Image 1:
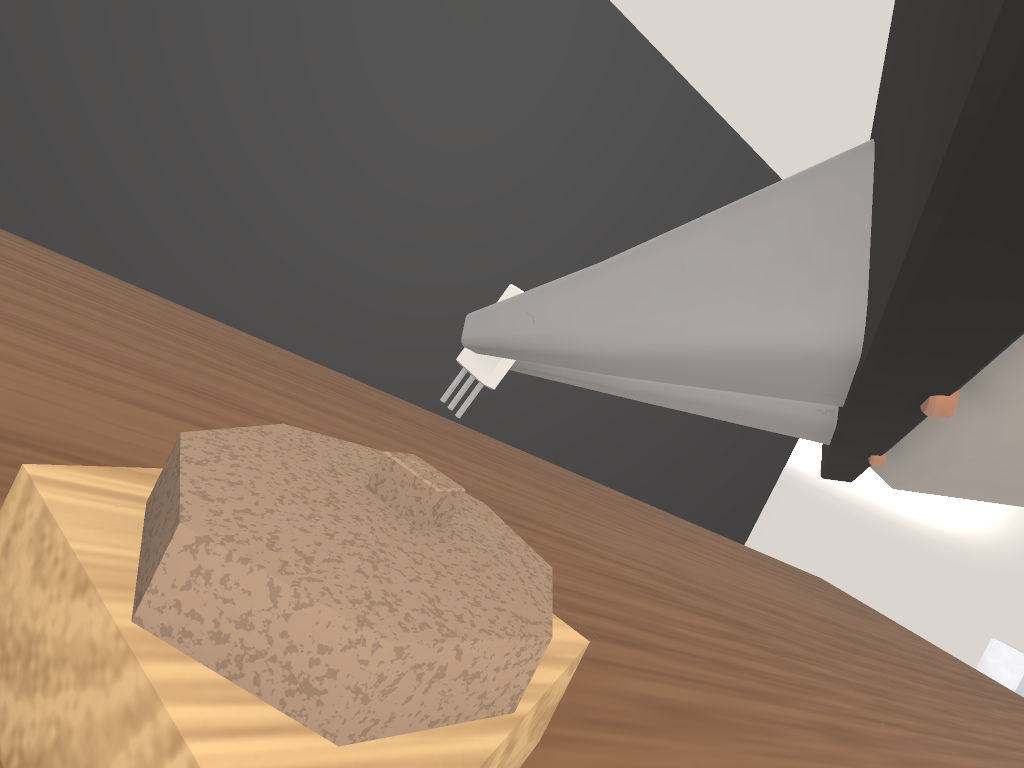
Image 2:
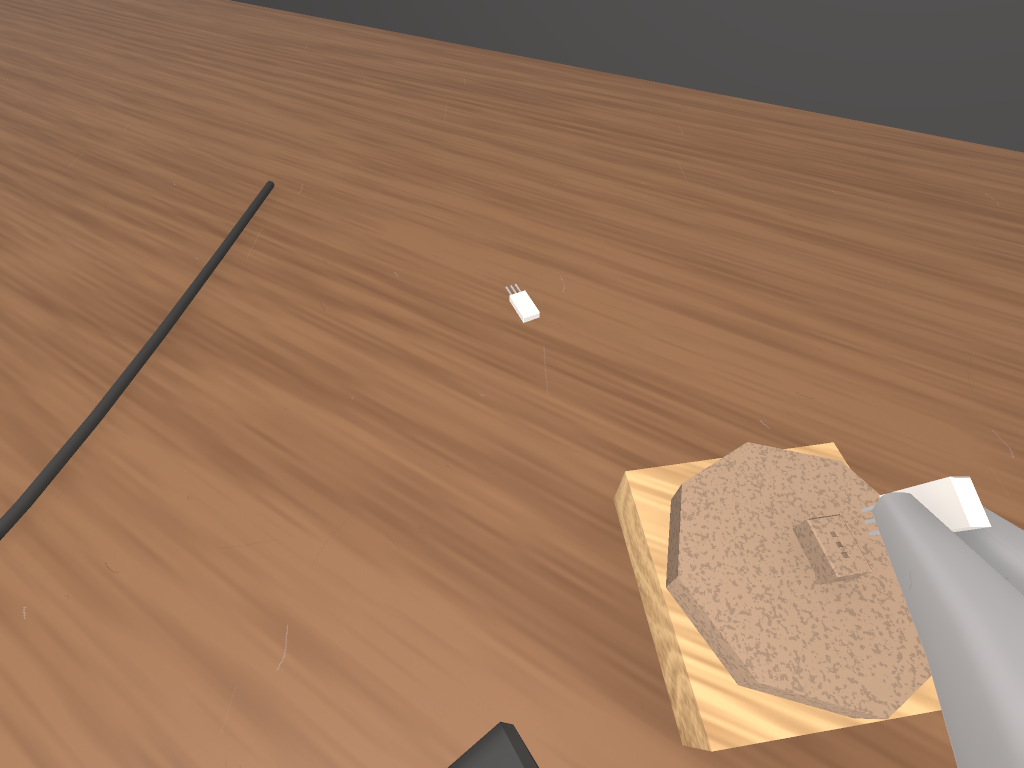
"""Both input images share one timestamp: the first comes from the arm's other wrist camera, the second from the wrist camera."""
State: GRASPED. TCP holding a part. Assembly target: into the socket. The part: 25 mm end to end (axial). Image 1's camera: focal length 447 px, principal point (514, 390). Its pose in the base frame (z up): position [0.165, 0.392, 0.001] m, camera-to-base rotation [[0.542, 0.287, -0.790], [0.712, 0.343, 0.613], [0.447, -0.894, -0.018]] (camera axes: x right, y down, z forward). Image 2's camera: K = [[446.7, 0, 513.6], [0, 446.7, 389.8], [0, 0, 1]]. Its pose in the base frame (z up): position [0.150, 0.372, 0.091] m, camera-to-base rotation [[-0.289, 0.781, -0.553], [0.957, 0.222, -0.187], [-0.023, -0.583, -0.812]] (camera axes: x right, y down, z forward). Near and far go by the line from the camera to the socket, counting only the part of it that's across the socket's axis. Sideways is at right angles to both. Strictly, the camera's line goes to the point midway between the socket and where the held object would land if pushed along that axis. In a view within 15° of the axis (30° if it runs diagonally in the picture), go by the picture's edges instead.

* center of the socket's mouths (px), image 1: (425, 469)
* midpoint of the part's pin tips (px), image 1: (449, 408)
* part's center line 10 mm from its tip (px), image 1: (481, 365)
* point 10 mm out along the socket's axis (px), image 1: (449, 421)
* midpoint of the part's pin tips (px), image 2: (866, 522)
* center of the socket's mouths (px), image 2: (839, 543)
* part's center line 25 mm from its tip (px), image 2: (971, 500)
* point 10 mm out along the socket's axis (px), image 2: (864, 530)
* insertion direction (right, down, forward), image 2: [0.02, 0.58, 0.81]
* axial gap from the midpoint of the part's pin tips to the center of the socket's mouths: 12.0 mm
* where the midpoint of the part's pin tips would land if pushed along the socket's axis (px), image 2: (836, 538)
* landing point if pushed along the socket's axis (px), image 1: (421, 466)
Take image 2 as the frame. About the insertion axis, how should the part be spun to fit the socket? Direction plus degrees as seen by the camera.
CCW 8°
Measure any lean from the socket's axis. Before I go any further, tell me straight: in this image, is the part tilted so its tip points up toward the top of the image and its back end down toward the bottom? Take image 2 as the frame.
Yes
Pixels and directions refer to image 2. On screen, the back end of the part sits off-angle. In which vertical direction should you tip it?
Up
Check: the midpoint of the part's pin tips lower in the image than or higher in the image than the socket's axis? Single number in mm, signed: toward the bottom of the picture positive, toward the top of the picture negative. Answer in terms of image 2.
-1.2
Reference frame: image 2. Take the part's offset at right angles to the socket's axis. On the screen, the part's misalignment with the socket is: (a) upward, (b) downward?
(a) upward
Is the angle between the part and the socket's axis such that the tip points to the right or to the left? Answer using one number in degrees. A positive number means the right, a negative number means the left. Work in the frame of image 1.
-9
